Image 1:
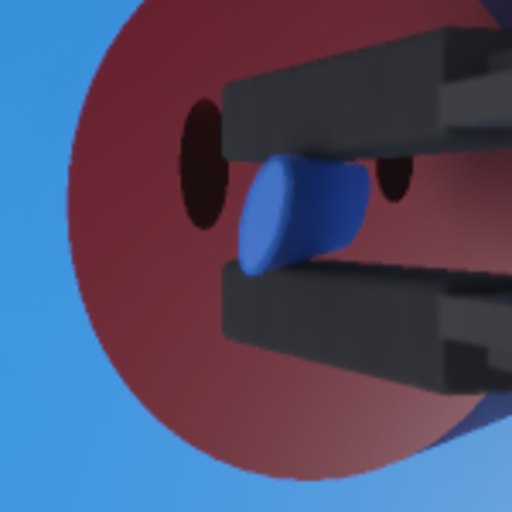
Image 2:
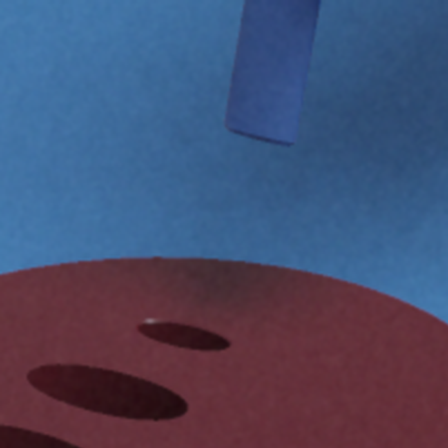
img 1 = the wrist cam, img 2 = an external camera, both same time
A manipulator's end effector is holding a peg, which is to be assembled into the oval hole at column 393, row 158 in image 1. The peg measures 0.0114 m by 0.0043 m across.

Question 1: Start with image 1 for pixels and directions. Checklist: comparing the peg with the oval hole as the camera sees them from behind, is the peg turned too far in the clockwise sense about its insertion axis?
Yes
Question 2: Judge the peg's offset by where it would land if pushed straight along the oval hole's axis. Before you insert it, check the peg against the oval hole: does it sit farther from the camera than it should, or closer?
Closer
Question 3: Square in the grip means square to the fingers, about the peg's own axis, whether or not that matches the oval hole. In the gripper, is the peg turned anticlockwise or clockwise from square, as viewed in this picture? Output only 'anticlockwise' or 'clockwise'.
clockwise
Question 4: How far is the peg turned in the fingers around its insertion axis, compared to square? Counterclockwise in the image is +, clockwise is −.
-16°
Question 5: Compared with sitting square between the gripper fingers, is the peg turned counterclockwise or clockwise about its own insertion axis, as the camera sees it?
Clockwise
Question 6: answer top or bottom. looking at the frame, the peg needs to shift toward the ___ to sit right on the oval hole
top
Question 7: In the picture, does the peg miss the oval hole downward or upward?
It misses downward in the picture.
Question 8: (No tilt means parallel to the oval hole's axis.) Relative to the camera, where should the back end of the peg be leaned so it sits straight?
Away from the camera
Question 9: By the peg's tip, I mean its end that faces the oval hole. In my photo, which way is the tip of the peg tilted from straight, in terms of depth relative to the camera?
Away from the camera
